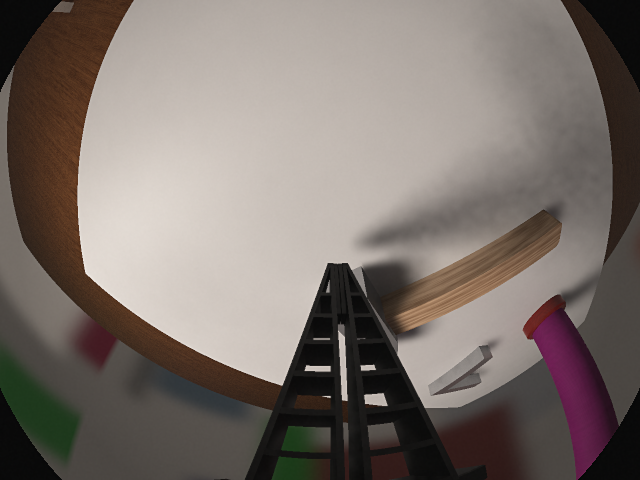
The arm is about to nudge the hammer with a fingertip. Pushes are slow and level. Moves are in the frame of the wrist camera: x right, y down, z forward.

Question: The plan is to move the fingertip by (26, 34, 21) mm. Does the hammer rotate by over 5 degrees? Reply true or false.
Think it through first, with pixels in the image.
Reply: The push goes from (337, 268) to (370, 310).
In the image, it goes mostly down.
The center of mass is at (380, 320).
The push's line passes through the center of mass.
Pushing down, through the center of mass, slides it with almost no turn.
Answer: false

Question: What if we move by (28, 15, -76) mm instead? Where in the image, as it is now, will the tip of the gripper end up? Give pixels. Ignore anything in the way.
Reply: (449, 347)

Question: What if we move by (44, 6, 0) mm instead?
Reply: (407, 276)

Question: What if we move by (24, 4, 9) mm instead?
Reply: (373, 273)

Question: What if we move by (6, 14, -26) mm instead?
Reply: (353, 304)

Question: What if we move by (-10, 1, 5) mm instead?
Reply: (320, 269)
